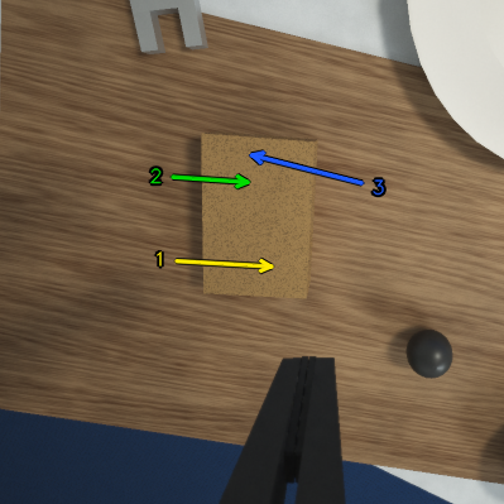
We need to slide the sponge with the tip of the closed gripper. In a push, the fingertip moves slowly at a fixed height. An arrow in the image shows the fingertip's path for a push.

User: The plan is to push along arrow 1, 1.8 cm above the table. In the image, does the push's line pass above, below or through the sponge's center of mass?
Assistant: Below it

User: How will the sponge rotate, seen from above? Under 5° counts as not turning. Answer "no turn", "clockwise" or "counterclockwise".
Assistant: counterclockwise
